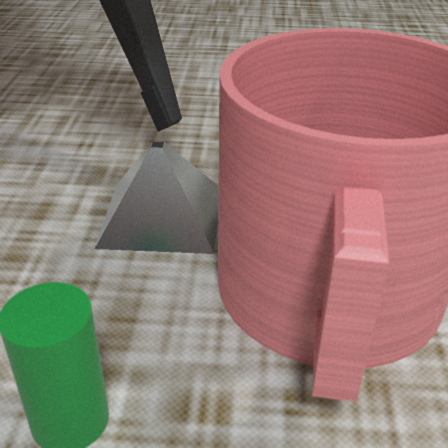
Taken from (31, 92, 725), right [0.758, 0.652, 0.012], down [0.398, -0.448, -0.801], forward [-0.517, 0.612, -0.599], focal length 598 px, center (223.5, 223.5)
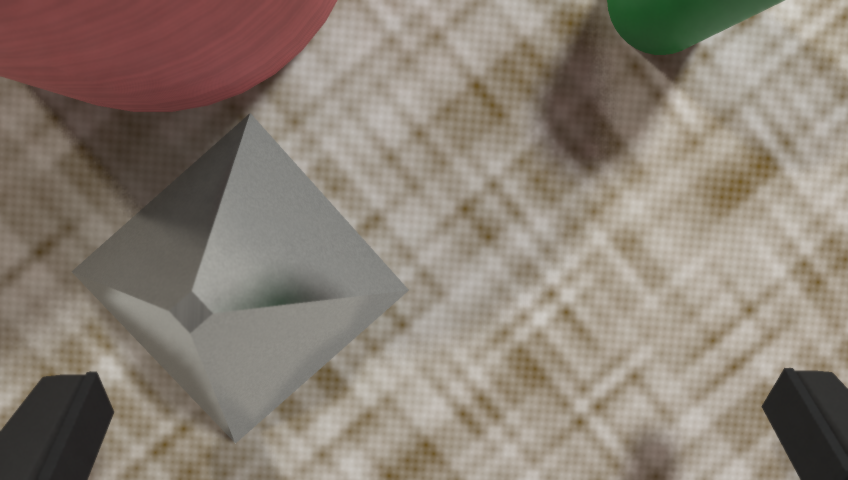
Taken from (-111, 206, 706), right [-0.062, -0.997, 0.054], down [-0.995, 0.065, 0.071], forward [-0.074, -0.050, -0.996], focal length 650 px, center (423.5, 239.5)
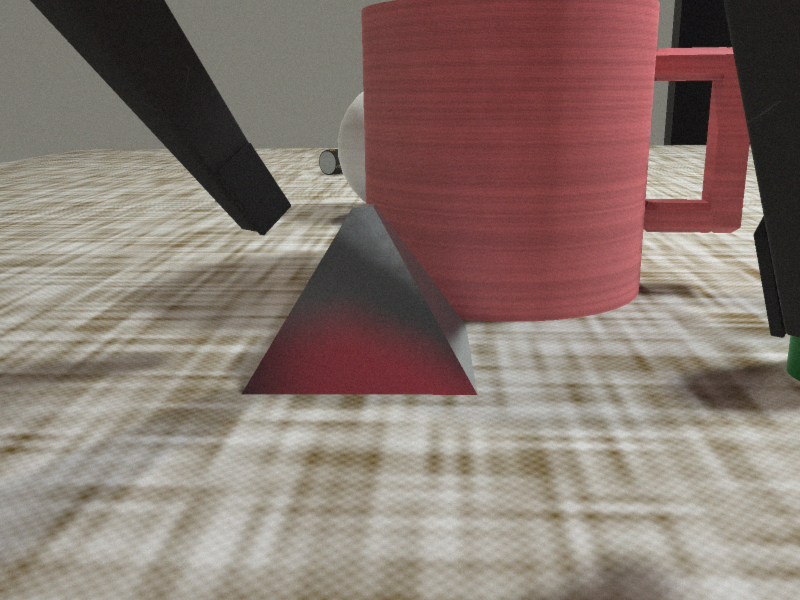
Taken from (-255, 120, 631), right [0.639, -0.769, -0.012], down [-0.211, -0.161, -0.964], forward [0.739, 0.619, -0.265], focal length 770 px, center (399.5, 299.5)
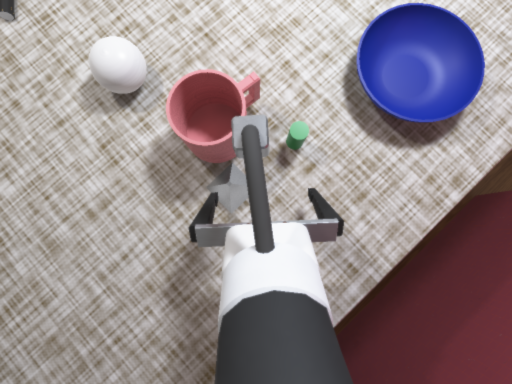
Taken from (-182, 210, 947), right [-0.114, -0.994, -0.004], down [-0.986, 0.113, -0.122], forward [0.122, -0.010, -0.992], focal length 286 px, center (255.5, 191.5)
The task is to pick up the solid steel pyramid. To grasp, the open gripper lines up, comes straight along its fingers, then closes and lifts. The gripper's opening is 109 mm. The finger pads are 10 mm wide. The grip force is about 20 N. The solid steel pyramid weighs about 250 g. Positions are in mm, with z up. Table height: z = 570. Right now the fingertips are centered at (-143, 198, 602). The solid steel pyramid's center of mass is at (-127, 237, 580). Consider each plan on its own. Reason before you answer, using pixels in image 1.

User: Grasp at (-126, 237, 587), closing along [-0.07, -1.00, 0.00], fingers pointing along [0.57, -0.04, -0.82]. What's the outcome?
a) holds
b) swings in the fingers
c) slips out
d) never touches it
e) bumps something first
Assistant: Open fingertips: (48, 241) and (249, 141)
Their height above the table: 17 mm
Way in: clear.
The fingers overlap it by 17 mm from their tips.
They meet a corner or a slope.
That's too steep for friction to hold.
Answer: c

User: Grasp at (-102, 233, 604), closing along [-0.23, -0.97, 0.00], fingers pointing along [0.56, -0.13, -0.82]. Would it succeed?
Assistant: Open fingertips: (61, 222) and (303, 134)
Their height above the table: 34 mm
Way in: clear.
Between the pads: nothing. They close 11 mm to the side of it.
Answer: No
